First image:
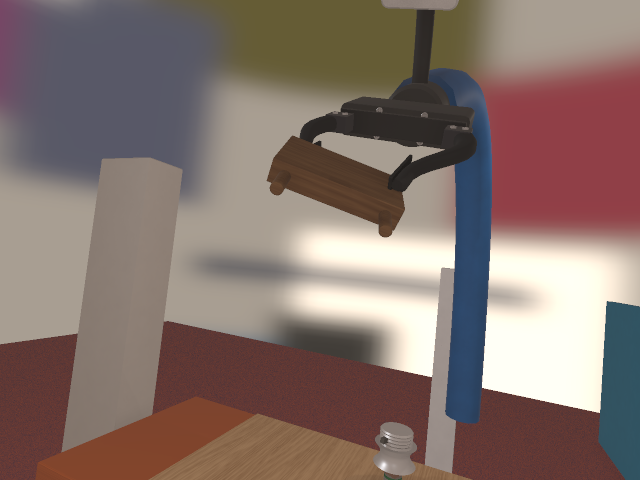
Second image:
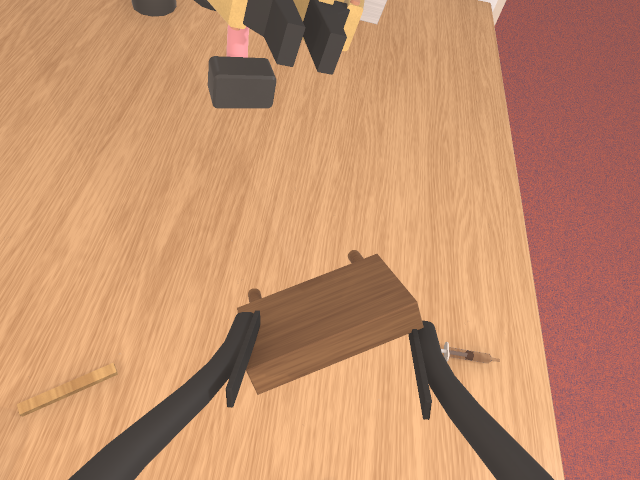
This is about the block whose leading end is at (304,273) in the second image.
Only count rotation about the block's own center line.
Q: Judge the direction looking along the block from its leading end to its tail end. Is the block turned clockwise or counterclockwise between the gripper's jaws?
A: clockwise
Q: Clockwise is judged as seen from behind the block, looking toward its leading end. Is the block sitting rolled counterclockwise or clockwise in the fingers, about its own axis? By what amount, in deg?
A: counterclockwise, 18°
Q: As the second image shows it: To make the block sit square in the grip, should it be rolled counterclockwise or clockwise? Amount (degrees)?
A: clockwise, 18°
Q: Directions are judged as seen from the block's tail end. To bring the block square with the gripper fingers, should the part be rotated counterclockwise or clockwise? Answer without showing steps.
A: clockwise
